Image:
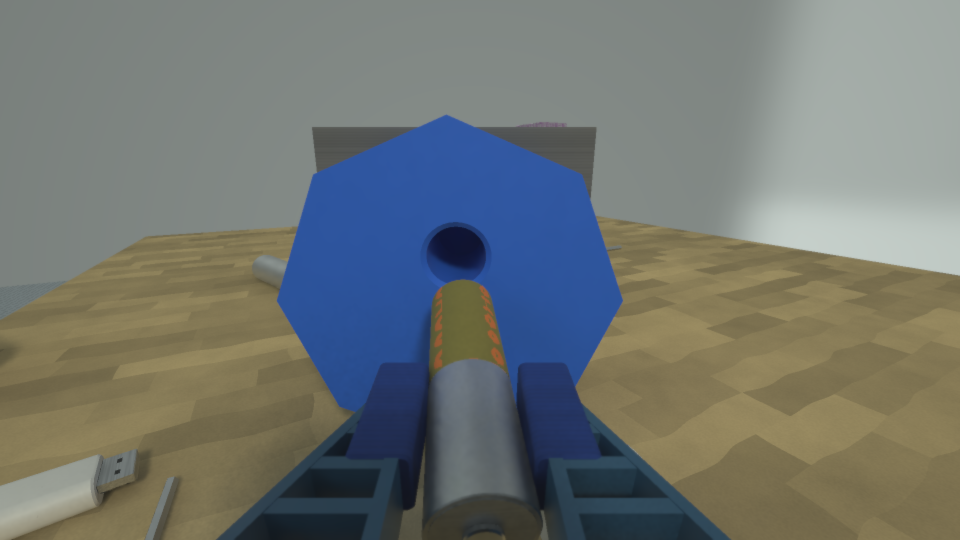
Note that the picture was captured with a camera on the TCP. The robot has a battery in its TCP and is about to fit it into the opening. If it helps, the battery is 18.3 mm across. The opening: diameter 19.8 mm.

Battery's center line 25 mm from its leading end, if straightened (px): (459, 343)
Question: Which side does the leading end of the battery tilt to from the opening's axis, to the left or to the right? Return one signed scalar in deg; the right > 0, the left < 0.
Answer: -6
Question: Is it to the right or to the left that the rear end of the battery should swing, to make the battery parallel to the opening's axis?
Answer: Left
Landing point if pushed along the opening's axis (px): (463, 291)
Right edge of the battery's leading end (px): (491, 307)
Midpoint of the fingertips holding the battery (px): (473, 384)
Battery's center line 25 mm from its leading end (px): (467, 359)
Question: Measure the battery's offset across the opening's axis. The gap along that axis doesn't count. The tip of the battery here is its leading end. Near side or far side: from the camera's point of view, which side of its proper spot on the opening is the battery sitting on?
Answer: Far side
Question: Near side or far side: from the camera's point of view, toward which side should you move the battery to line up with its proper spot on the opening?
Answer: Near side
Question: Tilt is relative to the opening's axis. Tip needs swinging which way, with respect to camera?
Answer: Away from the camera.
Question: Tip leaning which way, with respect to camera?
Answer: Toward the camera.
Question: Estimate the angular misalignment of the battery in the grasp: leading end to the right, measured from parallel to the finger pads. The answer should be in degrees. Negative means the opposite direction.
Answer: -4
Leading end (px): (462, 305)
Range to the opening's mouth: 12.4 cm
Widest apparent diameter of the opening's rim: 61 px
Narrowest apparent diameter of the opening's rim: 58 px
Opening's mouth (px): (456, 257)
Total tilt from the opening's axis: 11 deg
